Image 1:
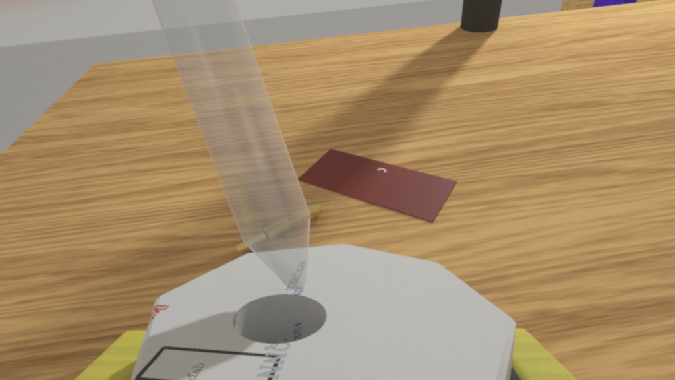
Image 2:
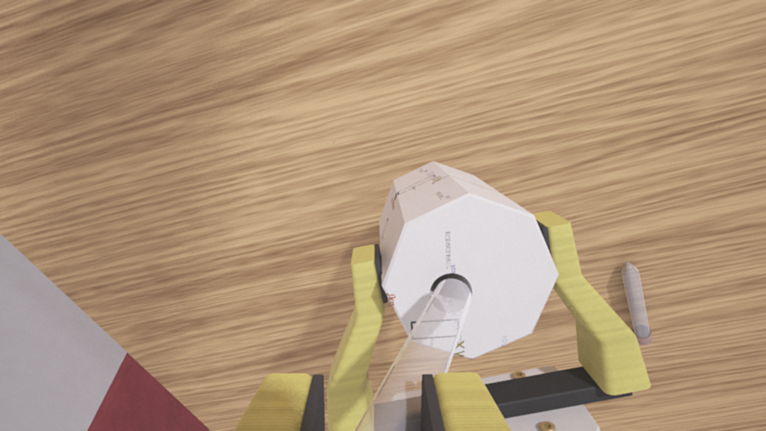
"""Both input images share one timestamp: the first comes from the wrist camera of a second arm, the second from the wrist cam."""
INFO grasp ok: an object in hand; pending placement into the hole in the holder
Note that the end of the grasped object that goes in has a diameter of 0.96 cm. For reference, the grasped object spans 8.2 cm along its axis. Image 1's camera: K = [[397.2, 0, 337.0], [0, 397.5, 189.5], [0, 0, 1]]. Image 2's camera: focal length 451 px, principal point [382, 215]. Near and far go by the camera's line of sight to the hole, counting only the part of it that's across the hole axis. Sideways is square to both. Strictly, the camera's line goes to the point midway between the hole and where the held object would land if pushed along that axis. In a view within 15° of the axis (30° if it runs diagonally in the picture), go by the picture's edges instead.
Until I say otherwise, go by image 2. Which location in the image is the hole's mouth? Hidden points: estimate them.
[450, 293]
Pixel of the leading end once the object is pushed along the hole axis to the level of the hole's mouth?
[456, 281]
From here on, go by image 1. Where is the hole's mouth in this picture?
[280, 316]
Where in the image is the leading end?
[298, 285]
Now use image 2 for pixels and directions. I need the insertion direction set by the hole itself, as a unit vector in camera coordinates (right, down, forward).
[-0.02, -0.23, 0.97]
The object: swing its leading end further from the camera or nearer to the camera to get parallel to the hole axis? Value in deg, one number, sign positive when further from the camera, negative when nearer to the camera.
-9.0
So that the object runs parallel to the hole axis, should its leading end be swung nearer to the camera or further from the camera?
Nearer
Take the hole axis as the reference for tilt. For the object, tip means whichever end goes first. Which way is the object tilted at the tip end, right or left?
Right
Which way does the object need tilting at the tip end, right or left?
Left
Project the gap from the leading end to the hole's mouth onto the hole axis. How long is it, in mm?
2.7 mm
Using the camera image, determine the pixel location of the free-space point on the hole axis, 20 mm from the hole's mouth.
[464, 326]
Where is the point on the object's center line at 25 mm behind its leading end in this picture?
[440, 323]
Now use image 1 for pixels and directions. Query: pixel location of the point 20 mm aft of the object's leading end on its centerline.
[248, 147]
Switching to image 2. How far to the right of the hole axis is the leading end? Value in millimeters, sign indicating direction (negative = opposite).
+2.8
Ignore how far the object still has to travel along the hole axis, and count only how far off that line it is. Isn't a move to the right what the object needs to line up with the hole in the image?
No
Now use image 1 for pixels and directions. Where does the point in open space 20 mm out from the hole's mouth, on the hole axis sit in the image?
[276, 166]
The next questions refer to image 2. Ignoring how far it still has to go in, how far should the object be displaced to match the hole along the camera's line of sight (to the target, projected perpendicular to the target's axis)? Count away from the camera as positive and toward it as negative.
+2.8 mm
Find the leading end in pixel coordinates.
[458, 284]
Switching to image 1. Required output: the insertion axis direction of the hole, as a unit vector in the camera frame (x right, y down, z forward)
[-0.01, 0.97, 0.22]
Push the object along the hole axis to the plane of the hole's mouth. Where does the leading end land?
[298, 303]
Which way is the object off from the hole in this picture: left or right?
right
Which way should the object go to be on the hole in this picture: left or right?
left
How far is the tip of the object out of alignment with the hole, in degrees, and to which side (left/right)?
18.0 degrees, right
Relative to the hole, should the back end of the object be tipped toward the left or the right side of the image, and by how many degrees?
Toward the right side, 18.0 degrees
